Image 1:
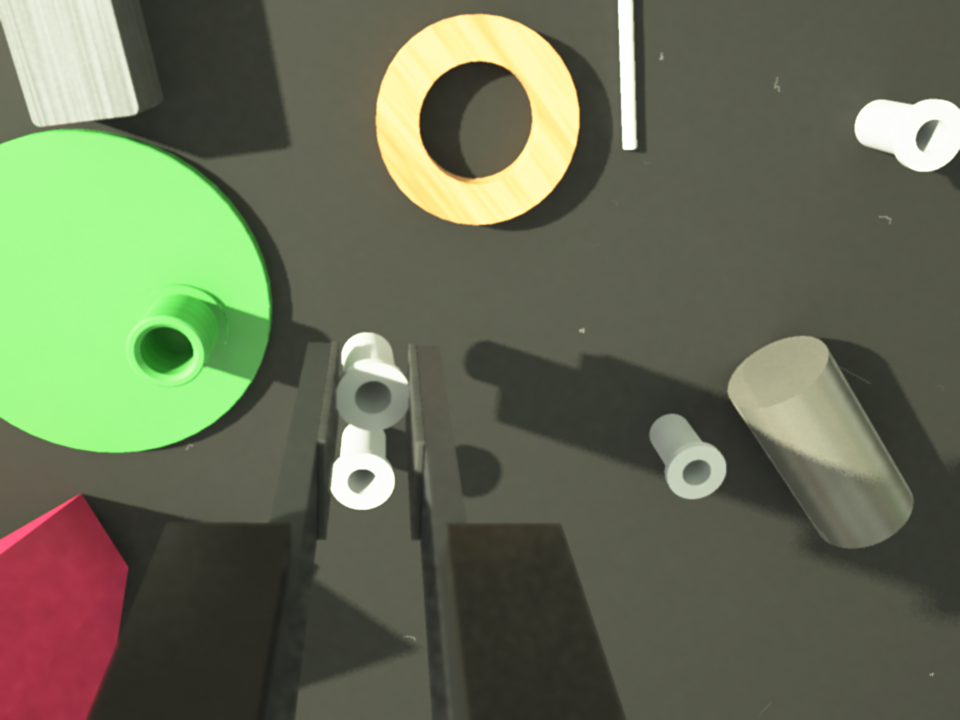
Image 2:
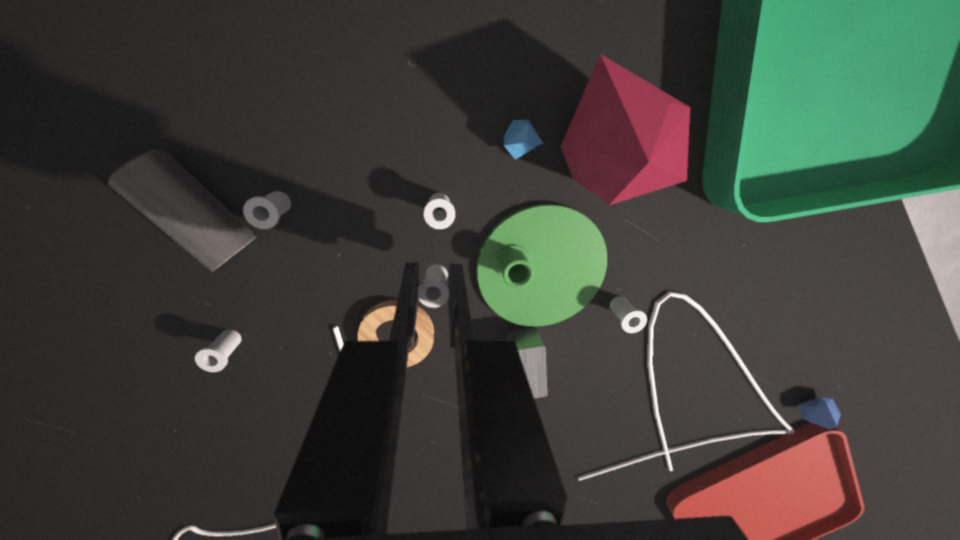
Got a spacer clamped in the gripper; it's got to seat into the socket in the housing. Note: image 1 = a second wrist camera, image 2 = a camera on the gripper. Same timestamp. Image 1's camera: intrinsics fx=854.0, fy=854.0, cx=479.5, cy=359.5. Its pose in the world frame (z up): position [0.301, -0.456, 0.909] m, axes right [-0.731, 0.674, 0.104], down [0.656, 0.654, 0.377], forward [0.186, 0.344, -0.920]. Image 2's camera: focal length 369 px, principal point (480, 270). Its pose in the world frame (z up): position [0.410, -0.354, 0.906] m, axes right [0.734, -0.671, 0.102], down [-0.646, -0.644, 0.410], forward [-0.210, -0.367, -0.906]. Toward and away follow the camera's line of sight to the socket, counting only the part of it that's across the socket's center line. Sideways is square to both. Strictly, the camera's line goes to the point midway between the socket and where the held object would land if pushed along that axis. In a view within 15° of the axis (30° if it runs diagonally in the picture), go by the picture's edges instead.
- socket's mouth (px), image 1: (165, 353)
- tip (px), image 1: (367, 355)
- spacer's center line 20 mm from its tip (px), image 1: (372, 394)
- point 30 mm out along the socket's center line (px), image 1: (126, 414)
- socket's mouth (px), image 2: (518, 274)
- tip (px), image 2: (436, 274)
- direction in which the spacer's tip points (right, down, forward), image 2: [-0.03, -0.40, 0.92]
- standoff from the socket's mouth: 0.5 mm
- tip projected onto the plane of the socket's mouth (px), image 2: (436, 273)
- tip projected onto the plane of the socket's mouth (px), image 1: (367, 355)
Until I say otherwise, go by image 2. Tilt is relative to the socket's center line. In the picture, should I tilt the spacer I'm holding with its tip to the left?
Yes
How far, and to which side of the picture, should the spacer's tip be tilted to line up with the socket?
4° to the left
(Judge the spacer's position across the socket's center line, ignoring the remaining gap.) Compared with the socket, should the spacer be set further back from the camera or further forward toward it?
Further back
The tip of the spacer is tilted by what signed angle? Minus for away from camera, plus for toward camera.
-2°
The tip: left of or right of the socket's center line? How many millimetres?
left, 41.0 mm
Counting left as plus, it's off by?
41.0 mm
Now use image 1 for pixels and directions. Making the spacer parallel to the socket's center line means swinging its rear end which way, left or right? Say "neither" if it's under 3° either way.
left
